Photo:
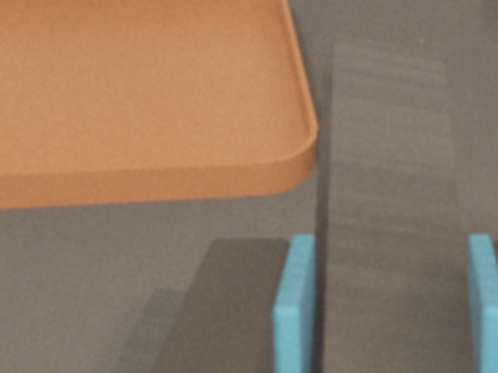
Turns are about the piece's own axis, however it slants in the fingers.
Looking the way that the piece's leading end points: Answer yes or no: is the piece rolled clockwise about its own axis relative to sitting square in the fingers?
Yes
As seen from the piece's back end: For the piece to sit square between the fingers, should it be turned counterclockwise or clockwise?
Counterclockwise
